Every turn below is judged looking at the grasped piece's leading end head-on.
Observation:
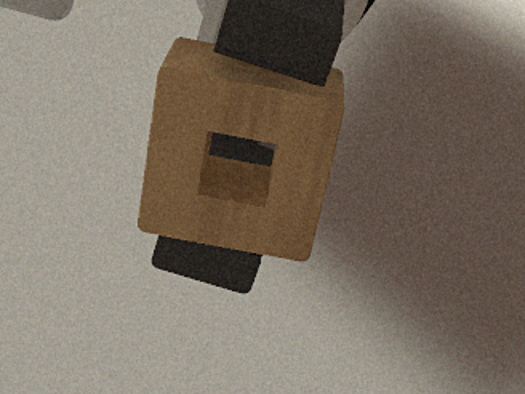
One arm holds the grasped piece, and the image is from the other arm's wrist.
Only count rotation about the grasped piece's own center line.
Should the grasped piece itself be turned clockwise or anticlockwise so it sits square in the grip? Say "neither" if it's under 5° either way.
Clockwise
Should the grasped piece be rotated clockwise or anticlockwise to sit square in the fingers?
Clockwise
